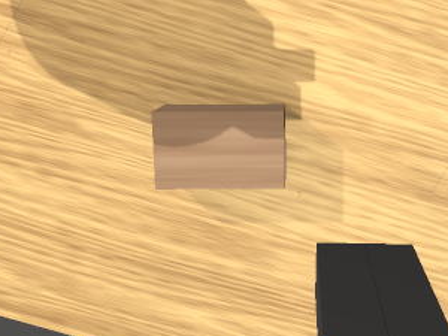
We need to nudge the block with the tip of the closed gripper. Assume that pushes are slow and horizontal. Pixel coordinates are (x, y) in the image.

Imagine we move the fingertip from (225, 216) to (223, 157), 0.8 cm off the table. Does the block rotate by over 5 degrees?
No.
